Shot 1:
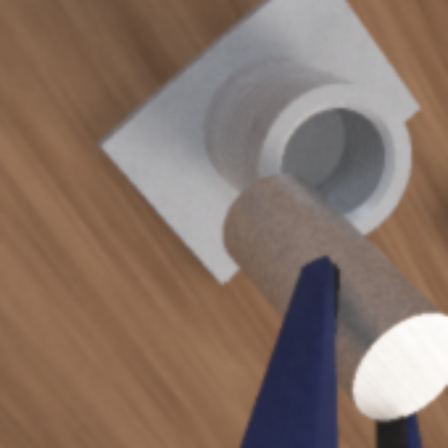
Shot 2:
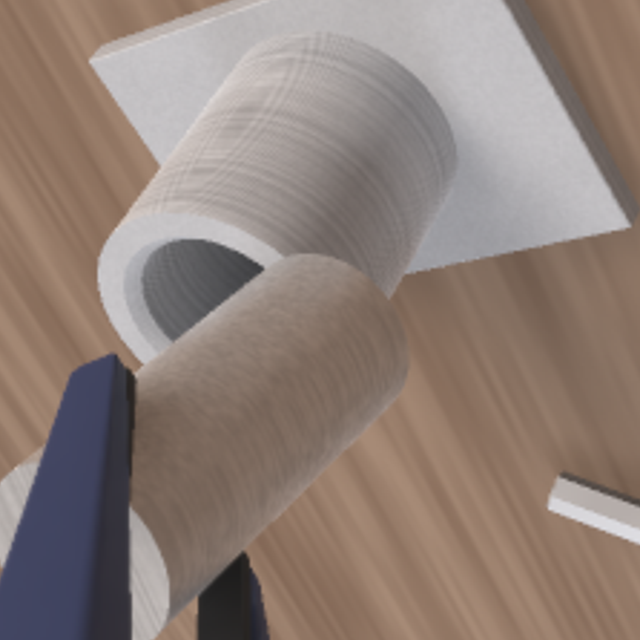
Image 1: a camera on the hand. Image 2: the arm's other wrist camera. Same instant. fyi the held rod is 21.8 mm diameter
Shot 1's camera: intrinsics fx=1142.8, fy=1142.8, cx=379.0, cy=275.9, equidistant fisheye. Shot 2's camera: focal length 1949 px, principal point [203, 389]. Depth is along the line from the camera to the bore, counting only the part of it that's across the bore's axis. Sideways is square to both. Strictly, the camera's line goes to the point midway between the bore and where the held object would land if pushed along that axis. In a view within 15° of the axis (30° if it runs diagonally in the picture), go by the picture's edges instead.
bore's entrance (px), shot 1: [337, 165]
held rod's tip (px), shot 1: [271, 221]
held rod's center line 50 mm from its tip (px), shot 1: [406, 365]
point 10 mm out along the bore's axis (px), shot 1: [357, 177]
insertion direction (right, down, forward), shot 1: [-0.43, -0.32, 0.85]
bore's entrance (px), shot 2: [218, 320]
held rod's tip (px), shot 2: [326, 338]
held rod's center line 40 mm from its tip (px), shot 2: [139, 504]
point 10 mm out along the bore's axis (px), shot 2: [183, 374]
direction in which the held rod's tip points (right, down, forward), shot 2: [0.53, -0.45, 0.72]
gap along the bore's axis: 4.5 mm
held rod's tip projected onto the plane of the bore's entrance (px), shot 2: [341, 313]
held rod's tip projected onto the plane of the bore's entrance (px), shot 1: [264, 215]
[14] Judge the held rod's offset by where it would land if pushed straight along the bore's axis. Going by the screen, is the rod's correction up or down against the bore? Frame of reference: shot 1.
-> The correction is up on the screen.
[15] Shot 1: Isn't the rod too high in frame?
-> No
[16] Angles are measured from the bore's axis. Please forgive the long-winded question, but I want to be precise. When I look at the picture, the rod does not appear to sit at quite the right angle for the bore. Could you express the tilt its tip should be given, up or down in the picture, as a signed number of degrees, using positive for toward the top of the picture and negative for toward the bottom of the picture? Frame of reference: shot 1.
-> -14.2°
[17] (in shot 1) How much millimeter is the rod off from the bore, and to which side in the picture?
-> 16.3 mm to the left
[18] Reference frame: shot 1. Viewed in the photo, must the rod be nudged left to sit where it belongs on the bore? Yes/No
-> No
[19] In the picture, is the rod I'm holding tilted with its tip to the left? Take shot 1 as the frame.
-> Yes
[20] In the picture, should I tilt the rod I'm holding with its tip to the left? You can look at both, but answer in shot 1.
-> No
